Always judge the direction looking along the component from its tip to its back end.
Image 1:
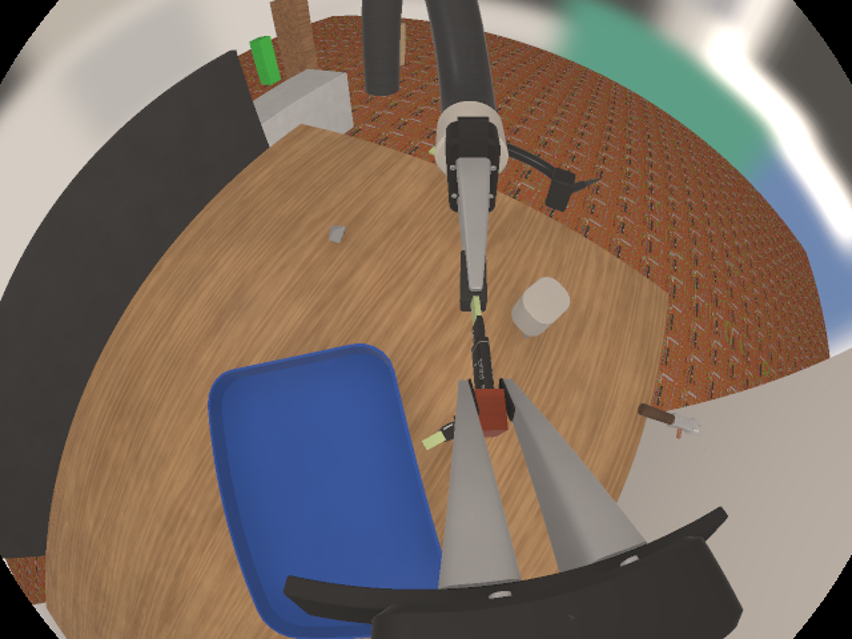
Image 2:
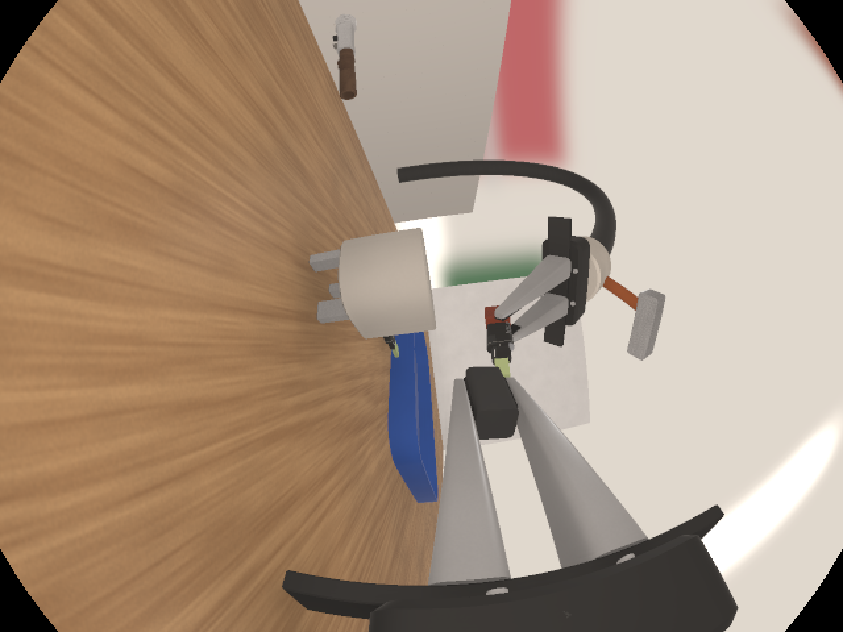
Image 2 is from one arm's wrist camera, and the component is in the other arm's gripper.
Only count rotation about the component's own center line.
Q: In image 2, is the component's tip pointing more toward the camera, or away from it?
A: Toward
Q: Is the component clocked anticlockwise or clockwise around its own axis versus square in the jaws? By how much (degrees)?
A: 5.5 degrees anticlockwise
